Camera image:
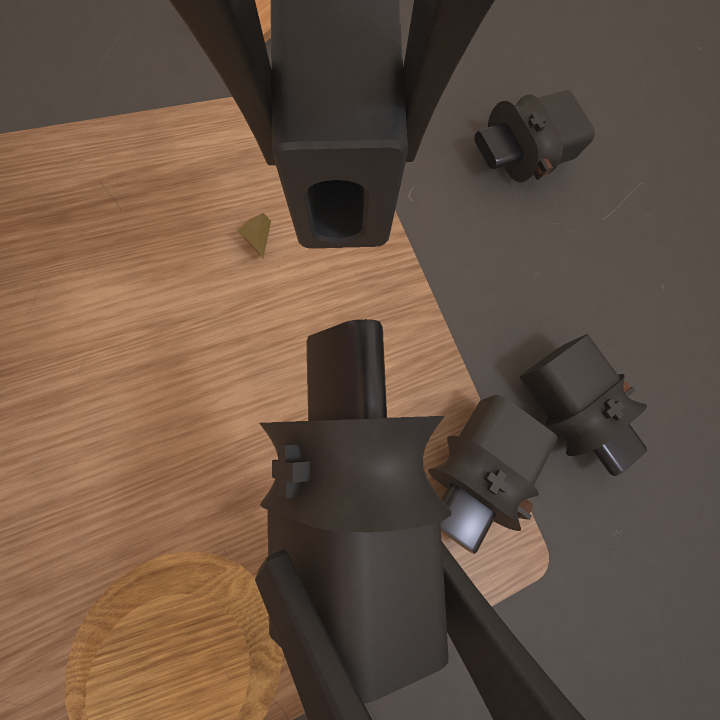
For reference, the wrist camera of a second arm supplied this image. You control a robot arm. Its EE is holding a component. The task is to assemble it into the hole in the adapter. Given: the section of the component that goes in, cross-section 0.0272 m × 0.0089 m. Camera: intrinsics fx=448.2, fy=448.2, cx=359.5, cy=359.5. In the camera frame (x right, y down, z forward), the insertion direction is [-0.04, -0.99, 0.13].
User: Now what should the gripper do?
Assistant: Turn the component 32° counterclockwise, as seen from its tail end. Shift the component 4.5 mm closer to the camera. Then slide it straight in.
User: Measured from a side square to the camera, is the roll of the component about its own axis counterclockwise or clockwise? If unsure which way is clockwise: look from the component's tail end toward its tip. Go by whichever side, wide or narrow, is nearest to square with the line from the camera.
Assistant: Clockwise
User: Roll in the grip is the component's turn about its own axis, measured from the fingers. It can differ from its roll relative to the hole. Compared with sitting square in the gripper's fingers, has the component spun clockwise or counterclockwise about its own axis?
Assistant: Counterclockwise
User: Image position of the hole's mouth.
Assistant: (337,216)
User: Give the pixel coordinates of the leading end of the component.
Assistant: (341,330)
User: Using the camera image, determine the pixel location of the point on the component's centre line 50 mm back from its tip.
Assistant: (349,547)
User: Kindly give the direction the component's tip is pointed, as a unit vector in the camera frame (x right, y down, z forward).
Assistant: [-0.04, -0.99, 0.13]
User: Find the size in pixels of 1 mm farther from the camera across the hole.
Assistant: 1.9
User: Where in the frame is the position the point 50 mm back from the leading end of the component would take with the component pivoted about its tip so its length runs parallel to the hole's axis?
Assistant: (349,547)
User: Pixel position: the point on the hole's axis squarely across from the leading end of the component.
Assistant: (341,326)
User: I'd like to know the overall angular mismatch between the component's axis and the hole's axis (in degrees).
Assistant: 0°
